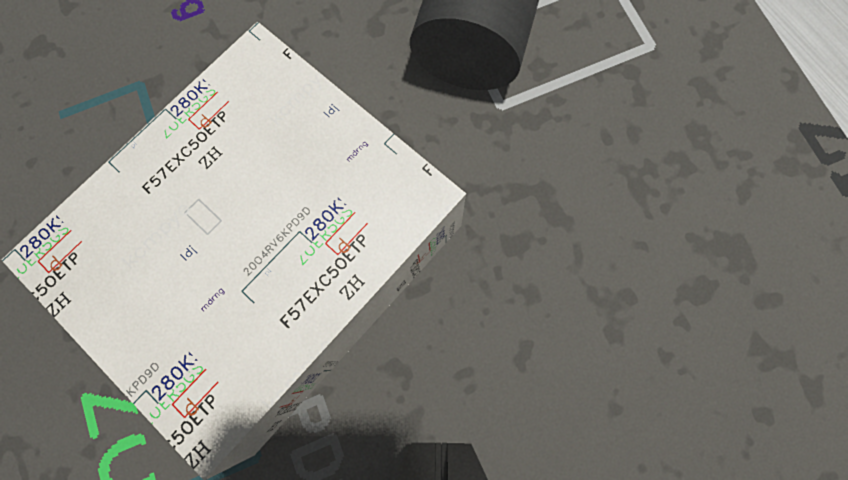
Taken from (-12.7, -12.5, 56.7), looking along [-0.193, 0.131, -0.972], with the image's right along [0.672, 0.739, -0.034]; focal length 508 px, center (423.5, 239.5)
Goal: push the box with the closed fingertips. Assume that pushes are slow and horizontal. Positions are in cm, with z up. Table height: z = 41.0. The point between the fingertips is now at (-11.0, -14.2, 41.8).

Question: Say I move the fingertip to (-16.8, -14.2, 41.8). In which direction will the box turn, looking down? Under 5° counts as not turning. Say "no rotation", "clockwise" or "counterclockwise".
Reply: no rotation

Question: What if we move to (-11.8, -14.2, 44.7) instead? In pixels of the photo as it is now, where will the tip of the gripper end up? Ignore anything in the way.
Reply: (416, 442)
